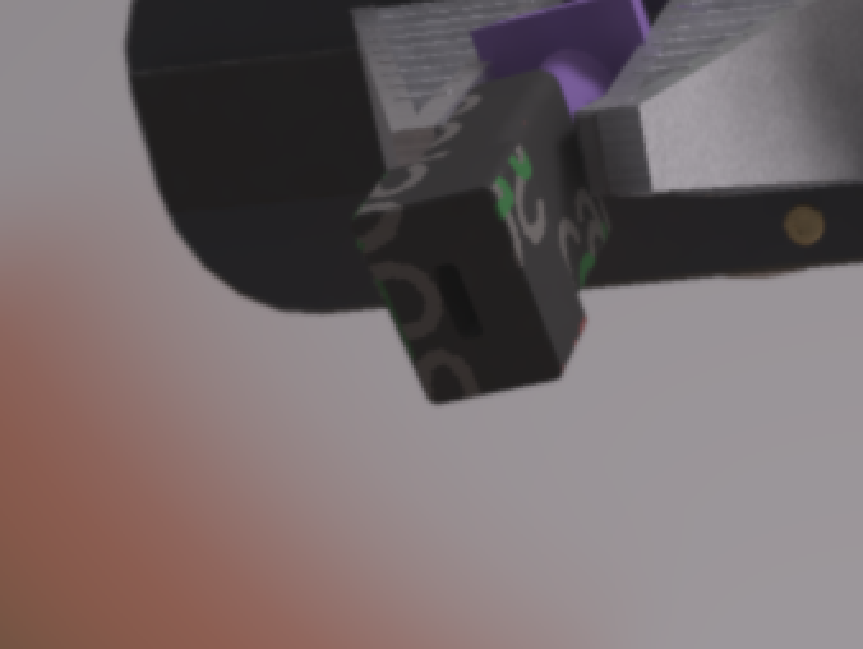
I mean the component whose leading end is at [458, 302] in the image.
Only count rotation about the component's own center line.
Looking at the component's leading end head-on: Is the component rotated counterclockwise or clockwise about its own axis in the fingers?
counterclockwise

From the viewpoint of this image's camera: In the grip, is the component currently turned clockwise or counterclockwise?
counterclockwise

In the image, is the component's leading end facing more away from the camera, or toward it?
toward

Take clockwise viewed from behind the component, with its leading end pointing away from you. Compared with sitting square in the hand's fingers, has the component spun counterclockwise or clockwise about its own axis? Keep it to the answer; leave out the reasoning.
clockwise

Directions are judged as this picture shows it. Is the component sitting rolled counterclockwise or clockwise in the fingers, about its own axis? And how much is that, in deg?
counterclockwise, 7°
